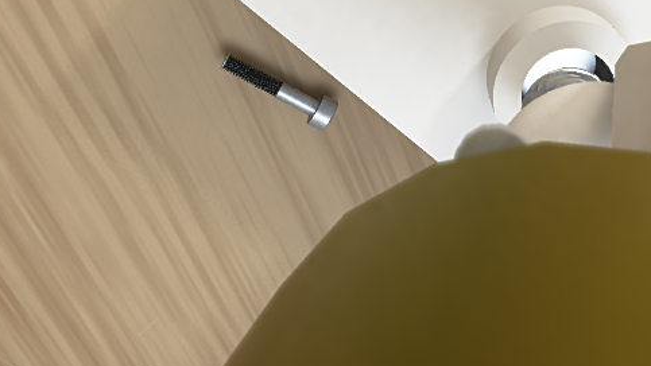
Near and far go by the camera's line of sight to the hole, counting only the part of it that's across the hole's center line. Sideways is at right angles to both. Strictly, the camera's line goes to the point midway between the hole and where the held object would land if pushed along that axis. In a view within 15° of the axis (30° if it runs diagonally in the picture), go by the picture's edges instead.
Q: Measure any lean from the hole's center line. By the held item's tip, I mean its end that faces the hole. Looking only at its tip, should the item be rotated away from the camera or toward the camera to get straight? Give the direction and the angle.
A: Toward the camera, 5°
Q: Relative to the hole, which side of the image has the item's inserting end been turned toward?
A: Right
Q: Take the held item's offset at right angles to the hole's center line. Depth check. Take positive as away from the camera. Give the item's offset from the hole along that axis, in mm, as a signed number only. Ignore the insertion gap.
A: -2
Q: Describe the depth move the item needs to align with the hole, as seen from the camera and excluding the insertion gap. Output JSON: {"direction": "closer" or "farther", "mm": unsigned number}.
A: {"direction": "farther", "mm": 2}
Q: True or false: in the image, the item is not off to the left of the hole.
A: False
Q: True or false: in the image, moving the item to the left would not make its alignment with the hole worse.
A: False
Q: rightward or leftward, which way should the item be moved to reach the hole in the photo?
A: rightward
